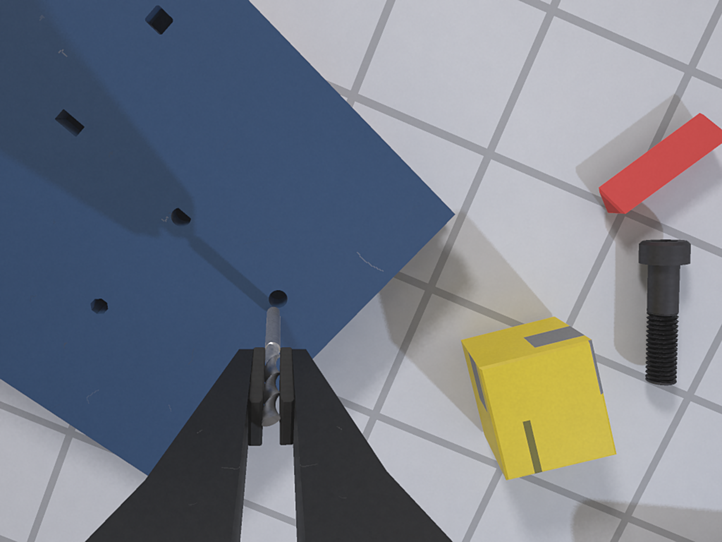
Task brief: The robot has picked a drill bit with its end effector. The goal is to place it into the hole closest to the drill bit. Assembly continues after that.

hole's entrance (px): [278, 298]
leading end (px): [273, 312]
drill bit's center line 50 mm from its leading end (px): [271, 419]
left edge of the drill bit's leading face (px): [266, 312]
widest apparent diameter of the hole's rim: 19 px
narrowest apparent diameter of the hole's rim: 18 px
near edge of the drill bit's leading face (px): [273, 306]
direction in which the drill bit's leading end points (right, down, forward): [-0.14, -0.27, 0.95]
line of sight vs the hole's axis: 19 degrees
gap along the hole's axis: 1.7 mm
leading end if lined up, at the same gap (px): [278, 301]
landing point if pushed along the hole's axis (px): [273, 310]
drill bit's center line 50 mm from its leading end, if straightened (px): [271, 422]
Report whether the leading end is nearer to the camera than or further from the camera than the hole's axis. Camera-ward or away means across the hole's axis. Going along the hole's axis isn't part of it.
further
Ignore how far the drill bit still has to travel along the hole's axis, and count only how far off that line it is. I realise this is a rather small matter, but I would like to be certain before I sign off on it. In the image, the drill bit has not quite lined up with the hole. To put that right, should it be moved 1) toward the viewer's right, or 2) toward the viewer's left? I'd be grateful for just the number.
1
